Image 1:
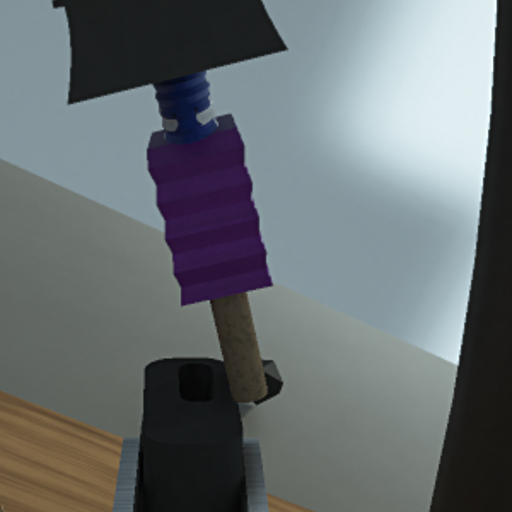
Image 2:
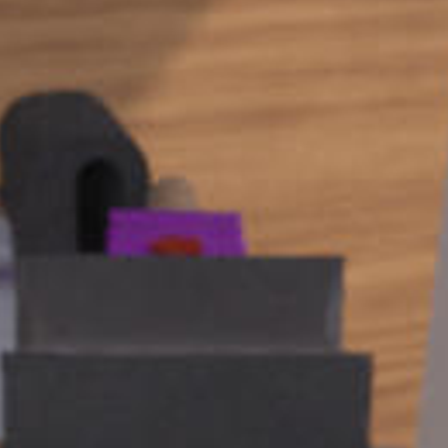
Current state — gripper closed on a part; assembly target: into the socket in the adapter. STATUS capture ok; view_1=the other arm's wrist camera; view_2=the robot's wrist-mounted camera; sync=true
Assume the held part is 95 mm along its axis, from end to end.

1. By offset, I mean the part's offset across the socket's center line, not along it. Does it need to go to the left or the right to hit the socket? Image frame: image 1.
left
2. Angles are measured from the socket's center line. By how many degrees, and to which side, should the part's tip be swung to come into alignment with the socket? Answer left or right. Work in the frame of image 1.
13 degrees, left
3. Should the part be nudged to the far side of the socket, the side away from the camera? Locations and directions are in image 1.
Yes
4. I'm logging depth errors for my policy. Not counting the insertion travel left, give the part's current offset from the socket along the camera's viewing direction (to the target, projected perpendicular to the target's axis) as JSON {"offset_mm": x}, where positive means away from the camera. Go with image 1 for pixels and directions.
{"offset_mm": -2.3}
